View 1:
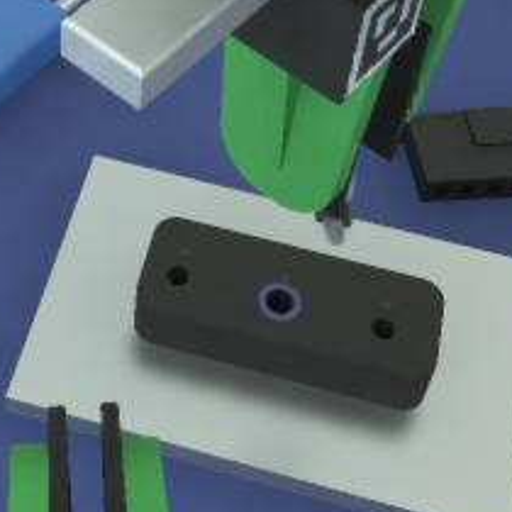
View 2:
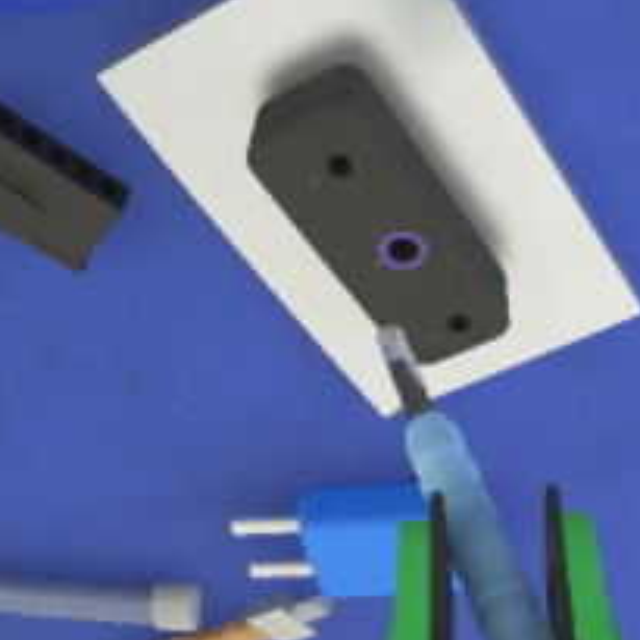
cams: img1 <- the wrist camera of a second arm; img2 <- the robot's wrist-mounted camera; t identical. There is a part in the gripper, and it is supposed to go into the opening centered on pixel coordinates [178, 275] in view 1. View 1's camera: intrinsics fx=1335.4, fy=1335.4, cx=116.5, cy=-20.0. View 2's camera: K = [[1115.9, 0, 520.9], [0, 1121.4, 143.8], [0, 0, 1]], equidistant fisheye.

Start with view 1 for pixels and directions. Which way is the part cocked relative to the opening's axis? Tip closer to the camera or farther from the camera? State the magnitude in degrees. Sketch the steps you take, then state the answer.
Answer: Tip at (335, 235)
10 mm back along its center line: (333, 214)
If it were straight, that would be at (344, 202)
The difference has a component of 11.8 px closer to the camera
At about 4.6 px/mm, that's 11.8 / 4.6 = 2.6 mm
Its tail end leans asin(2.6 / 10) = 15° that way, so its tip points farther from the camera
Final answer: farther, 15°
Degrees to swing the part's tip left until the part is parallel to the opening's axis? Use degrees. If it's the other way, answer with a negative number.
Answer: +9
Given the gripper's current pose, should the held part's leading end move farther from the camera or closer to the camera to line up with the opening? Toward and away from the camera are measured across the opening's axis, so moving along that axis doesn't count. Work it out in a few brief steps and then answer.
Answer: View 1: tip at (335, 235), opening at (178, 275)
View 2: tip at (389, 335), opening at (459, 324)
Let g be the gap along the axis, d the offset away from view 1's camera, and s the offset to the right in view 1
s ≈ 27.8 mm
In view 1 it looks 10.9 mm out along the axis: 0.54 g + 0.84 d - 0.08 s = 10.9
In view 2 it looks -10.9 mm across the axis (right is positive): -0.86 d - 0.51 s = -10.9
Solving: g = 30.2 mm, d = -3.8 mm
Final answer: farther
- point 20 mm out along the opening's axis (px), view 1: (185, 217)
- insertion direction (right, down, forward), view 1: [-0.04, 0.71, 0.71]
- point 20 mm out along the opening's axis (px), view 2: (462, 402)
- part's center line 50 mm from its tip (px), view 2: (500, 596)
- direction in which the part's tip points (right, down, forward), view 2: [-0.35, -0.53, 0.77]
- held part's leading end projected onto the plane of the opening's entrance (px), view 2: (394, 217)
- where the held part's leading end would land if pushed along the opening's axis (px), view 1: (313, 321)
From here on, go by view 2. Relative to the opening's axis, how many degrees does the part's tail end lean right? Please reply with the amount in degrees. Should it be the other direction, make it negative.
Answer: +17
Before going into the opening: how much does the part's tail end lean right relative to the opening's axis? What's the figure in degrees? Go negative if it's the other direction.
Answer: +17
